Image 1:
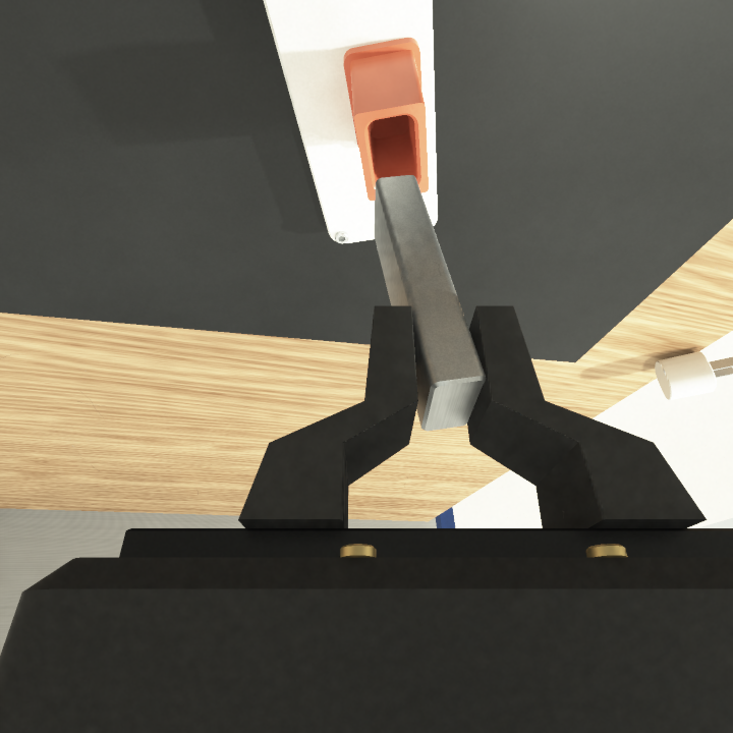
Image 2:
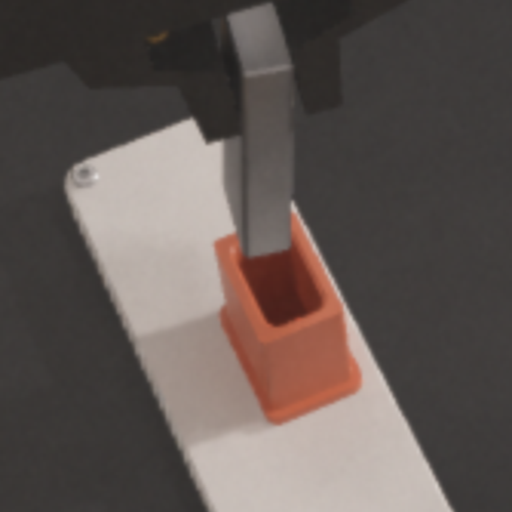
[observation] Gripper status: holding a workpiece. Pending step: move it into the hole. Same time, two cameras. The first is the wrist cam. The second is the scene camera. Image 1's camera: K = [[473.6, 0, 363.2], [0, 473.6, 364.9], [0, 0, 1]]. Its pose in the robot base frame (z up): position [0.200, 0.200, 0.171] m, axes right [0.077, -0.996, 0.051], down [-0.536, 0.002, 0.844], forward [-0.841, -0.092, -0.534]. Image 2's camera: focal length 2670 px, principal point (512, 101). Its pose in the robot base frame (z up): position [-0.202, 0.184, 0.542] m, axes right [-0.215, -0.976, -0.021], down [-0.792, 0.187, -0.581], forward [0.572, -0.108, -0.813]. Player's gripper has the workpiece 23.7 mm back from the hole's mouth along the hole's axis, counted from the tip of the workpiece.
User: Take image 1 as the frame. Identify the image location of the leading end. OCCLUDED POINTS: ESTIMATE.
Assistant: (393, 207)

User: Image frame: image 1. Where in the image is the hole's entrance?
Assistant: (394, 156)

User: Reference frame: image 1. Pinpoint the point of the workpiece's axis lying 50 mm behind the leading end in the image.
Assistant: (437, 359)

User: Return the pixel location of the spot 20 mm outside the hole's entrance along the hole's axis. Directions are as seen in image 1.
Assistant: (400, 200)

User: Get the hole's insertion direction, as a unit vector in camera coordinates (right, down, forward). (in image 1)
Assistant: [-0.05, -0.84, 0.53]

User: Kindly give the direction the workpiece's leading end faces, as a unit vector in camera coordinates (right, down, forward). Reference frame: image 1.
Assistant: [-0.16, -0.83, 0.54]

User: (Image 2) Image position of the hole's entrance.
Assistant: (277, 275)

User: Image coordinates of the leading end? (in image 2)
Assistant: (256, 216)

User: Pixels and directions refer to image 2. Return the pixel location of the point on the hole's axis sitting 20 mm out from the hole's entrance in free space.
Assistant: (269, 226)

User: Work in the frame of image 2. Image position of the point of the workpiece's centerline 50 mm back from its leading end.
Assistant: (256, 69)

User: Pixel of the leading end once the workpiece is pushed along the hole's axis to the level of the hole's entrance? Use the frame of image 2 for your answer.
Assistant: (267, 276)

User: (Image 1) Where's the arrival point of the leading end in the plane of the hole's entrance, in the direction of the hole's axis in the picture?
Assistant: (386, 154)

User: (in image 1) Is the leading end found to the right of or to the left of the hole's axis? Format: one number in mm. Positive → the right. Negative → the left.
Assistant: -2.0

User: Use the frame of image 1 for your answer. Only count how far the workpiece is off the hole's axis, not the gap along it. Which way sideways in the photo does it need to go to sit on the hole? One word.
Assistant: right

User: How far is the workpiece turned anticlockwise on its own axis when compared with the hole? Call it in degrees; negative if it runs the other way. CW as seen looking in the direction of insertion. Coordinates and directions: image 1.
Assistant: -9

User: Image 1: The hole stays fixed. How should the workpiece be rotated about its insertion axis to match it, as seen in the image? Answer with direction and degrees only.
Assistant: counterclockwise 9 degrees

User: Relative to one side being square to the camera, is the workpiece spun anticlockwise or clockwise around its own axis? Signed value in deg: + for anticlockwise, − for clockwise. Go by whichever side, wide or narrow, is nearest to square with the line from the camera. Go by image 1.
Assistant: -16

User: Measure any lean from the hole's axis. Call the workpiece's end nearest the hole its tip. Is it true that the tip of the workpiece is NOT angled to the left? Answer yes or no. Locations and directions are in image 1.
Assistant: no

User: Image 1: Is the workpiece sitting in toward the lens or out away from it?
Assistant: in
